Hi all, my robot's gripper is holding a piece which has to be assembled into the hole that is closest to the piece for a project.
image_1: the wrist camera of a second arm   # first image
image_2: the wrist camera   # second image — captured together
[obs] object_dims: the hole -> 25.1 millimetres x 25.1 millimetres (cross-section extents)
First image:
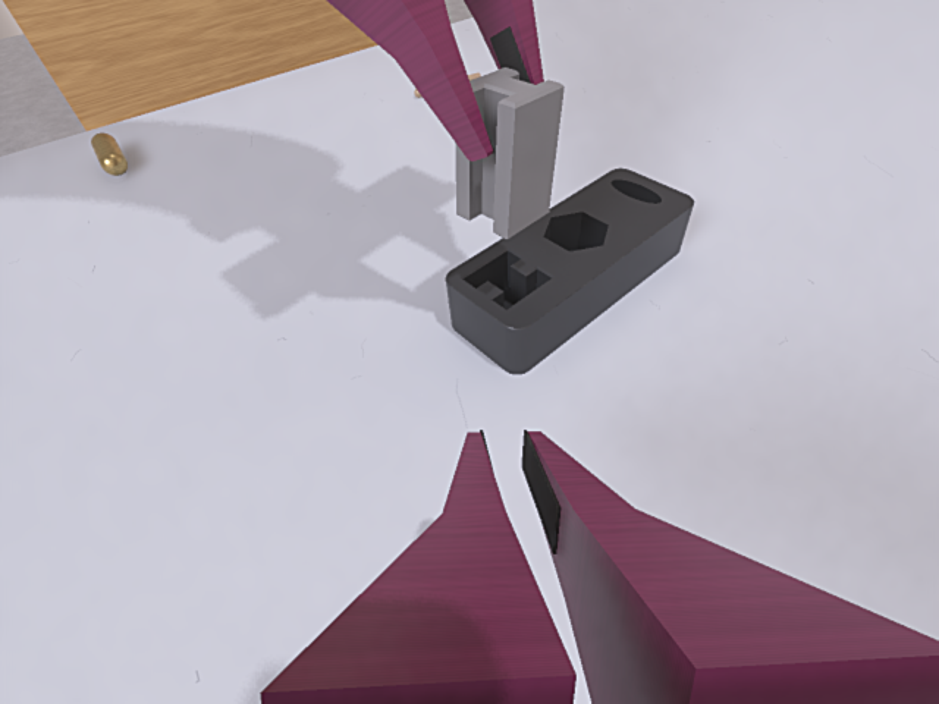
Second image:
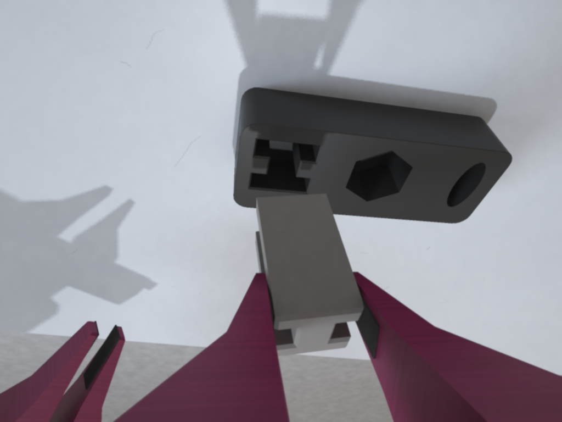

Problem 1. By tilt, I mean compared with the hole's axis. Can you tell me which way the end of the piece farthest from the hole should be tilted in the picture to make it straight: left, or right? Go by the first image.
Left

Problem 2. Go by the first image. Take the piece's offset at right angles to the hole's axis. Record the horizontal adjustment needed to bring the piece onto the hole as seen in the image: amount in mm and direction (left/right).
1.2 mm right

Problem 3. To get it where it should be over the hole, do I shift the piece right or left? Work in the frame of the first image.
right

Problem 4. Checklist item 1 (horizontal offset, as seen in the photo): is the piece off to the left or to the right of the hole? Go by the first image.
Left

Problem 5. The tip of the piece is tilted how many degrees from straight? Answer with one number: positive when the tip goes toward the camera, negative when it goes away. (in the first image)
+4°

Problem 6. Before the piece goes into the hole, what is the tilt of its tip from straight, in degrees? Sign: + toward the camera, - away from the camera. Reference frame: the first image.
+4°

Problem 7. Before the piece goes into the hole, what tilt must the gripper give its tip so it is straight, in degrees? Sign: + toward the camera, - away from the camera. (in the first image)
-4°

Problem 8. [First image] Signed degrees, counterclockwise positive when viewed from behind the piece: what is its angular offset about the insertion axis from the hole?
+6

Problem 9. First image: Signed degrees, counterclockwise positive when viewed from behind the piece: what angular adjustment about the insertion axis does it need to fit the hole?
-6

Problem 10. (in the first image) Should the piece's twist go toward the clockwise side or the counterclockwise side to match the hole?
clockwise
